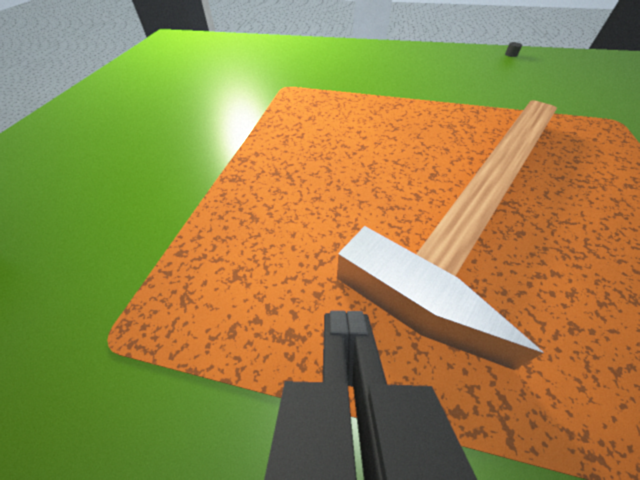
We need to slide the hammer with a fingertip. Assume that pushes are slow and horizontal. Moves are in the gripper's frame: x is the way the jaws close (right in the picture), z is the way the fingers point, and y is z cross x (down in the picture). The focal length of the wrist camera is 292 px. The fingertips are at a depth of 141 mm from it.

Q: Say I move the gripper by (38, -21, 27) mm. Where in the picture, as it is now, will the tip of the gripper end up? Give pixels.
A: (412, 276)

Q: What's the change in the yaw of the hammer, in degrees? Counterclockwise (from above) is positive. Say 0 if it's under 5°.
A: 0

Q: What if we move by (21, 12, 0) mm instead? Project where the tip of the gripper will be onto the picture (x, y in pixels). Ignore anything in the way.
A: (387, 358)

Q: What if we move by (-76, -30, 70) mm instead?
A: (231, 238)

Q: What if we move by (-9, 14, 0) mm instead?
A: (325, 360)
